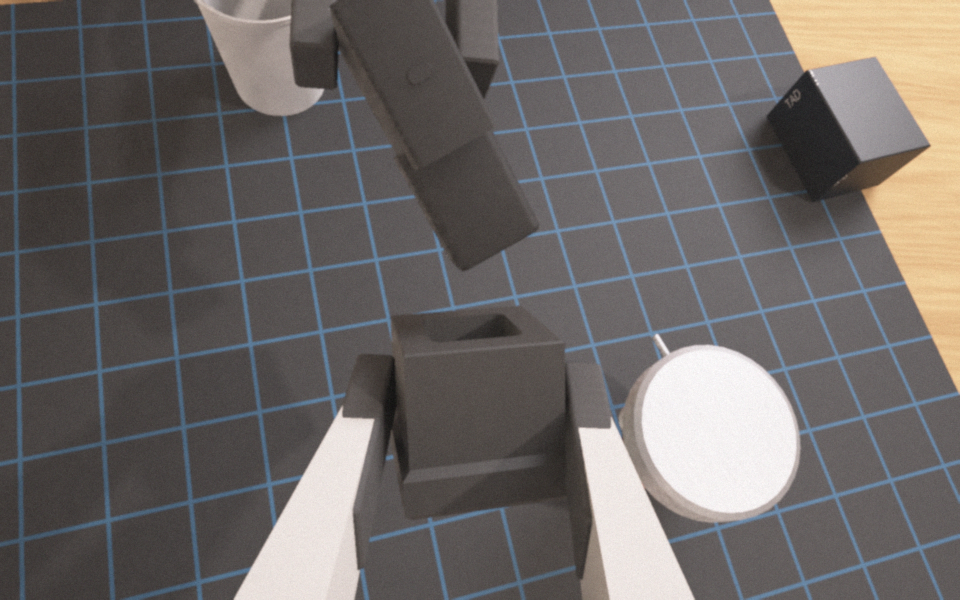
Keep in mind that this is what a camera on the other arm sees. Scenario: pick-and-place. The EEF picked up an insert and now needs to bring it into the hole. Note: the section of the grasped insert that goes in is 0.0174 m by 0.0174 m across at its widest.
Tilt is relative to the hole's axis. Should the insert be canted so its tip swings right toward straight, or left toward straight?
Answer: Left
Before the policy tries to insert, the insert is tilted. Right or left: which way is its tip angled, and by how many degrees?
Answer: Right, 26 degrees
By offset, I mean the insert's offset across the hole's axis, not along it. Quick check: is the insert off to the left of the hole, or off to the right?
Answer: It's off to the right.
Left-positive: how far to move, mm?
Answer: 5.1 mm
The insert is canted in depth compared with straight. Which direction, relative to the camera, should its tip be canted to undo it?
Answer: Toward the camera
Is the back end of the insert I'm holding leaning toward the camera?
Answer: Yes.
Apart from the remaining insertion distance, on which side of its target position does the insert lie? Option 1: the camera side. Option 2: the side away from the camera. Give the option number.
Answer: 2
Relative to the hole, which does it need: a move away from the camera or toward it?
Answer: toward
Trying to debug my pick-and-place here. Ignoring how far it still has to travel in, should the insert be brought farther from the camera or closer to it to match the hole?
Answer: Closer
